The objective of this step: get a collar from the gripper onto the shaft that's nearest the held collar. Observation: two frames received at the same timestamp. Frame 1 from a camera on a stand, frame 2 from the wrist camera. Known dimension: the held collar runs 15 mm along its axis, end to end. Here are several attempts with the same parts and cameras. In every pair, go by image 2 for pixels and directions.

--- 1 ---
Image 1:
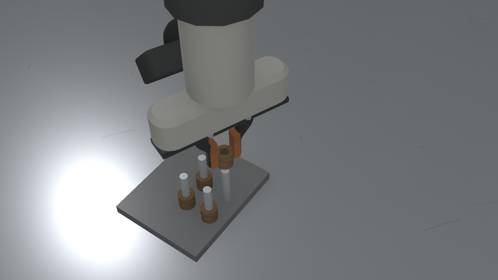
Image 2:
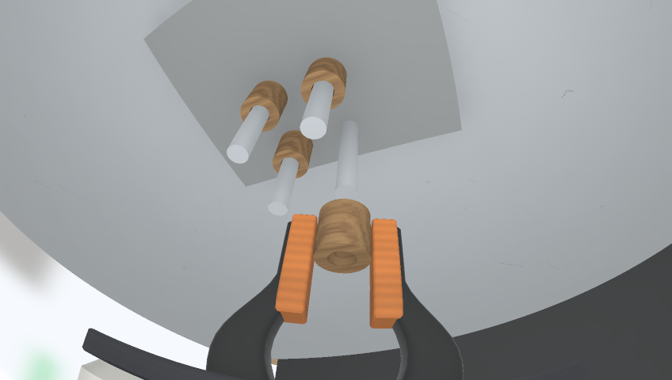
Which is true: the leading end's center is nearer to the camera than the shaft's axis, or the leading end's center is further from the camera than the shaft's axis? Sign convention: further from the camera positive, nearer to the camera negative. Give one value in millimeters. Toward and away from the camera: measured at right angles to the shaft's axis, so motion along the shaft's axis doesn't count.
0.0

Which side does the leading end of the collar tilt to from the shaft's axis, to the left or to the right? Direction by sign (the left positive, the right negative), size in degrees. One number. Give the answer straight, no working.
0
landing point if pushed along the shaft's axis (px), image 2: (346, 193)

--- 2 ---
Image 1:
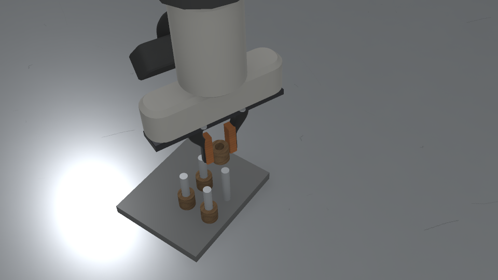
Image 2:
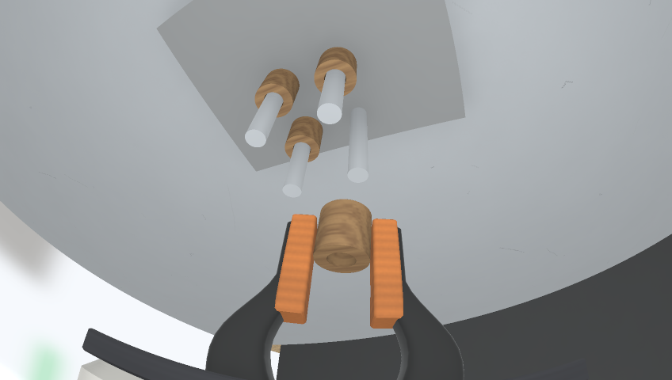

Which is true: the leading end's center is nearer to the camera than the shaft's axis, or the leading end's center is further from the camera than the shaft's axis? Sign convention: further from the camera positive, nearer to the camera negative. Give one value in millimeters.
-0.4

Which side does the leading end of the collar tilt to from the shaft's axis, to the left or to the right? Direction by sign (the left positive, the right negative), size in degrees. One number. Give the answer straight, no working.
-2
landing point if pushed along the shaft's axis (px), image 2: (348, 174)

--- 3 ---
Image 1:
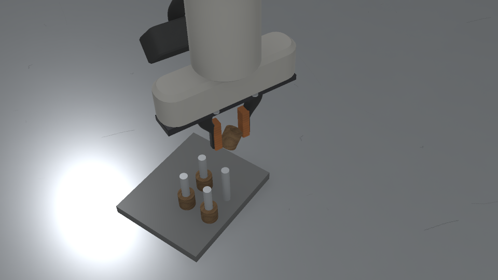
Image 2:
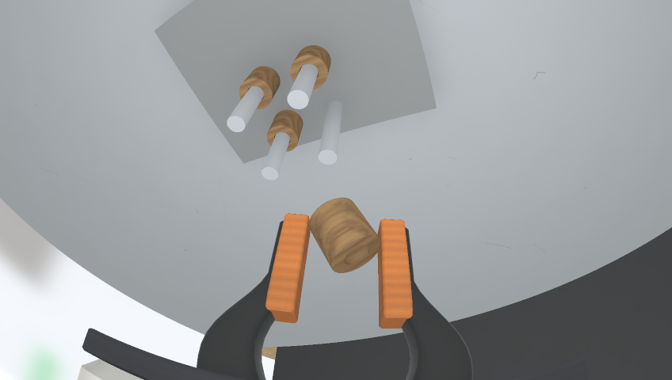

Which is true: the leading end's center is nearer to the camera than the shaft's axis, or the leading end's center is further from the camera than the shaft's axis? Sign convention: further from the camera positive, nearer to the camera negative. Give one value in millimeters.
-1.4

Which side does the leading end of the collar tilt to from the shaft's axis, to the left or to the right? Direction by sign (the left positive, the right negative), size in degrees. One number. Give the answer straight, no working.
+30
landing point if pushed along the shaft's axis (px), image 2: (338, 155)
